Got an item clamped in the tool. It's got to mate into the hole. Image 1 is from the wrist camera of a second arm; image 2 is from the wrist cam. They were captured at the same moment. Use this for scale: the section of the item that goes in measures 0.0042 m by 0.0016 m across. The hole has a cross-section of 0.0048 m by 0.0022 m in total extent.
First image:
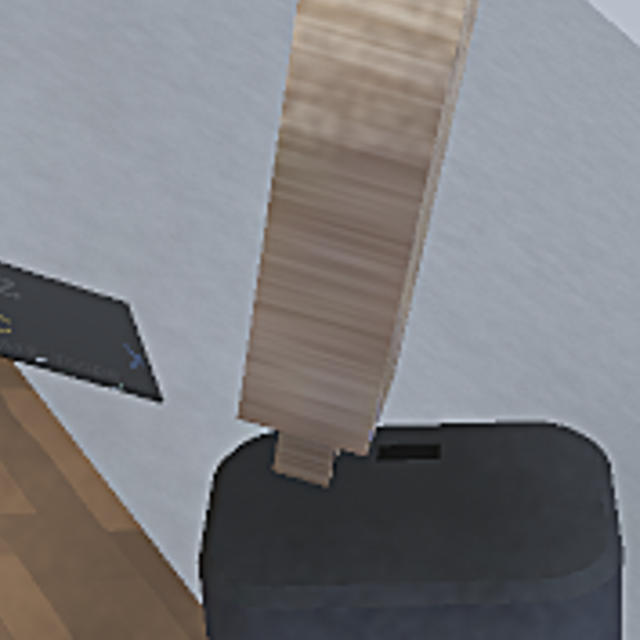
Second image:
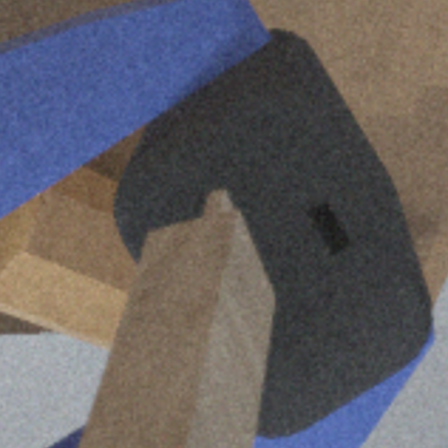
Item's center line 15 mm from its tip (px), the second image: (198, 323)
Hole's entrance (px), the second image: (329, 227)
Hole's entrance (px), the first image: (408, 451)
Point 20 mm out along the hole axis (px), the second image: (339, 314)
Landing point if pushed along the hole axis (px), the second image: (226, 198)

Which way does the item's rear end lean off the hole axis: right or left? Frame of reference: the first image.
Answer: Right

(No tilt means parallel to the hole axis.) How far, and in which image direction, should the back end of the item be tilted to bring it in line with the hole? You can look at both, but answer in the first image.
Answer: 11° to the left
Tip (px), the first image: (303, 471)
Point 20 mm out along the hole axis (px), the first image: (395, 215)
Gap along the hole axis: 3 mm
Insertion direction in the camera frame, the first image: [0.05, 0.85, 0.53]
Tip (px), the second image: (225, 208)
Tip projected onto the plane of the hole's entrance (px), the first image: (306, 505)

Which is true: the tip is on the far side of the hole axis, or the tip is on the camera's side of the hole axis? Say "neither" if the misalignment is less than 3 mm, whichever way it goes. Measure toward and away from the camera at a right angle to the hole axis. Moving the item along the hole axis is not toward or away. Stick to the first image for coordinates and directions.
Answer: Camera's side
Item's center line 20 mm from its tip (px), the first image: (341, 267)
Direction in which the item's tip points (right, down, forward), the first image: [-0.16, 0.68, 0.71]

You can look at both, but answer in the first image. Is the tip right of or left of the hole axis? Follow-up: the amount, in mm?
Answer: 8 mm left

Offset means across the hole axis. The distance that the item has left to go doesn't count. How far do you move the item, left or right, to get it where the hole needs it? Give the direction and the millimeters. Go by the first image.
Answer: 8 mm right
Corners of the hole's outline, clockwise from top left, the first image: (377, 445), (439, 443), (439, 458), (376, 460)

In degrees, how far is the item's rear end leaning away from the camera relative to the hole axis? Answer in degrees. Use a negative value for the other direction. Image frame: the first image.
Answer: -15

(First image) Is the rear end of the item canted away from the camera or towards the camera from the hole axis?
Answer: Towards

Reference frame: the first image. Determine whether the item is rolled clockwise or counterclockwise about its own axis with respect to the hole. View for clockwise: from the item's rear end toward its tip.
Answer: Clockwise

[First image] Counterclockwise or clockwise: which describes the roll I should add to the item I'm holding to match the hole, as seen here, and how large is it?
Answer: Counterclockwise, 12°.

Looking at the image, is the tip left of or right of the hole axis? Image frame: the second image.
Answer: Left
